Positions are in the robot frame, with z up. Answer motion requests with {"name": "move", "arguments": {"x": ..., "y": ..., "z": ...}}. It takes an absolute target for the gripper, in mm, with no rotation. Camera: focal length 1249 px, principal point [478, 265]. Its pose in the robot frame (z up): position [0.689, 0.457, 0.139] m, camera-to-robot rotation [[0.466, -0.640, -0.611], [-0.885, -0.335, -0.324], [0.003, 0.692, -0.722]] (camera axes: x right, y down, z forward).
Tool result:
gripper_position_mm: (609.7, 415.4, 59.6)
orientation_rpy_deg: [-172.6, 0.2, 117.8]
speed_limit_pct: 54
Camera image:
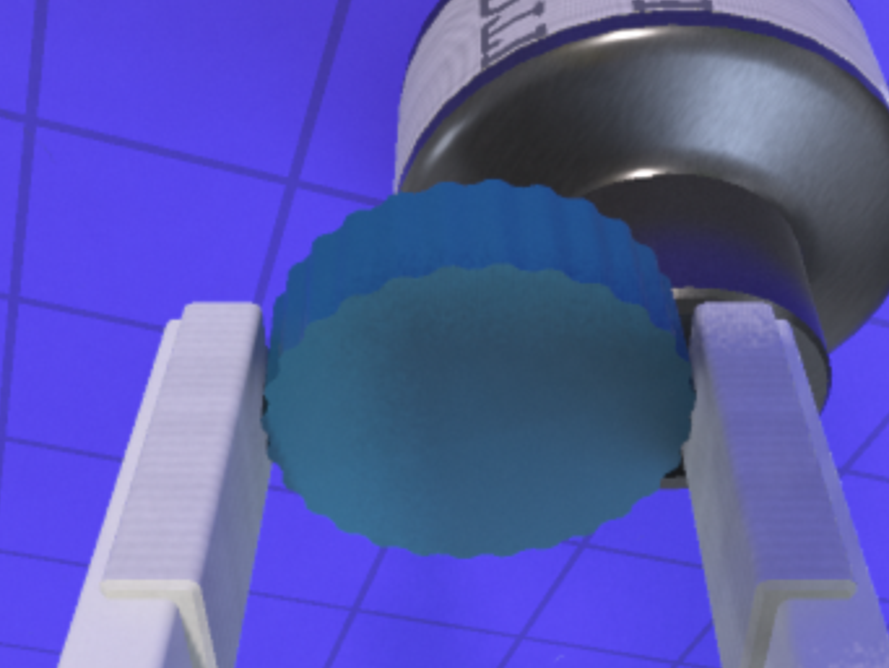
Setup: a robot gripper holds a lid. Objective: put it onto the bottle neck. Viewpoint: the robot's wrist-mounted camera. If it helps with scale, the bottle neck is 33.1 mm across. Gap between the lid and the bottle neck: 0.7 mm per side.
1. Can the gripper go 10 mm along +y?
{"name": "move", "arguments": {"x": 609.7, "y": 425.4, "z": 59.6}}
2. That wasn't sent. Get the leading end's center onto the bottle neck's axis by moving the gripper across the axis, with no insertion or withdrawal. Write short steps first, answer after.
Now at (609.7, 415.4, 59.6)
Move by (-1.2, -25.0, 0.0)
x: 609.7 - 1.2 = 608.5
y: 415.4 - 25.0 = 390.4
z: 59.6 + 0.0 = 59.6
Answer: {"name": "move", "arguments": {"x": 608.5, "y": 390.4, "z": 59.6}}
